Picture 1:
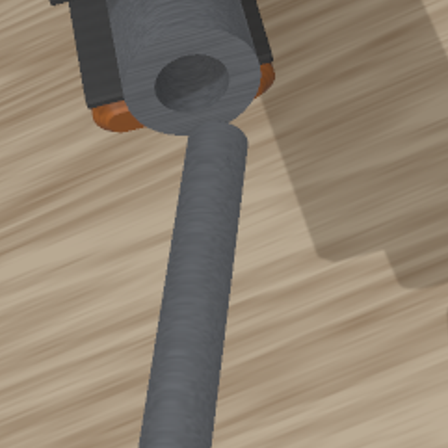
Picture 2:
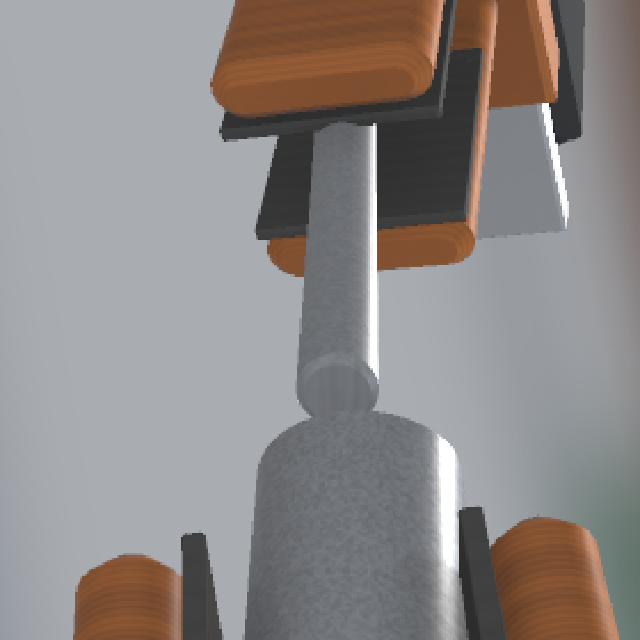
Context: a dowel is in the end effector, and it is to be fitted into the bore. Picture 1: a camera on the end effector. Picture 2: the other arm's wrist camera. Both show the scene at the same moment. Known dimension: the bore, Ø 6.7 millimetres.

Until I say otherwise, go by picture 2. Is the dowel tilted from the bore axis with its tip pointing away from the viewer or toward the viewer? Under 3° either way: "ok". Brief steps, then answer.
Tip at (337, 393)
30 mm back along its center line: (343, 193)
If it were straight, that would be at (347, 100)
The difference has a component of 84.0 px away from the viewer
At about 10.12 px/mm, that's 84.0 / 10.12 = 8.3 mm
Its tail end leans asin(8.3 / 30) = 16° that way, so its tip points toward the viewer
=> Toward

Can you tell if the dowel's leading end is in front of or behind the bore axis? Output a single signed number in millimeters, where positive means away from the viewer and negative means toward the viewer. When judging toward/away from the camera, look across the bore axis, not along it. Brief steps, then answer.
Picture 2: tip at (337, 393), bore at (360, 480)
Picture 1: tip at (218, 137), bore at (192, 83)
Let g be the gap along the axis, d the offset away from picture 2's camera, and s the offset to the right in picture 2
s ≈ -1.5 mm
In picture 2 it looks 5.3 mm out along the axis: 0.77 g - 0.64 d - 0.01 s = 5.3
In picture 1 it looks 1.1 mm across the axis (right is positive): -1.0 d - 0.08 s = 1.1
Solving: g = 6.0 mm, d = -1.0 mm
=> -1.0

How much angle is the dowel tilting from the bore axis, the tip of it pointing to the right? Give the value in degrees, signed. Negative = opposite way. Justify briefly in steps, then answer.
Tip at (337, 393)
30 mm back along its center line: (343, 193)
If it were straight, that would be at (347, 100)
The difference has a component of 2.3 px to the left
At about 13.0 px/mm, that's 2.3 / 13.0 = 0.2 mm
Its tail end leans asin(0.2 / 30) = 0° that way
=> 0

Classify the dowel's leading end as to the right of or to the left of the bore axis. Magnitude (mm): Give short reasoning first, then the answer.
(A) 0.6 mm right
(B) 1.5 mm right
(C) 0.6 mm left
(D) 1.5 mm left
Tip at (337, 393), bore at (360, 480)
Gap along the axis ≈ 6.0 mm
Pushed straight in, it lands at (334, 468)
Its miss has a component of 25.9 px to the left
Scale that way ≈ 16.85 px/mm
Offset = 25.9 / 16.85 = 1.5 mm
=> D
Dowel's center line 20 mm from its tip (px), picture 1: (191, 327)
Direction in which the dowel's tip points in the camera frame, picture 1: [0.18, -0.75, 0.63]
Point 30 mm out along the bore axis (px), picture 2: (366, 161)
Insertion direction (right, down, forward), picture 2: [-0.04, 0.64, -0.77]
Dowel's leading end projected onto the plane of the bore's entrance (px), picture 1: (207, 92)
